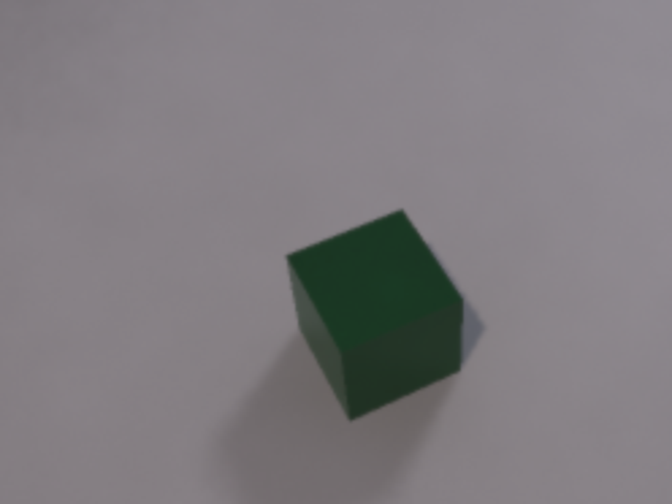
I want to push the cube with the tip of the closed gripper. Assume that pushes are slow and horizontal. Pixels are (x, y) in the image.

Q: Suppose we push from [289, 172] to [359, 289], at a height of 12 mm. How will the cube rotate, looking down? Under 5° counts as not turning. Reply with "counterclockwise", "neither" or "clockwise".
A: neither
